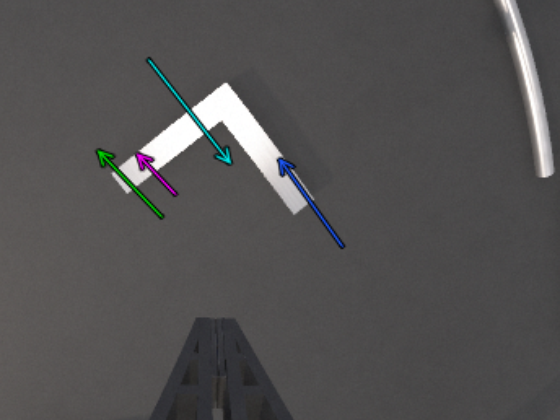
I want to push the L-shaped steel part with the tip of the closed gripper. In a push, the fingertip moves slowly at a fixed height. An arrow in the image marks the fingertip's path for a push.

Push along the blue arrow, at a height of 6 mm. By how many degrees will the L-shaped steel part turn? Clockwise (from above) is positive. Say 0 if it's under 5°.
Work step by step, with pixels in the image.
The push goes from (342, 246) to (280, 160).
In the image, it goes mostly up.
The center of mass is at (218, 147).
The push's line passes right of the center of mass.
Pushing up, right of the center of mass, turns it counterclockwise.
Answer: -13
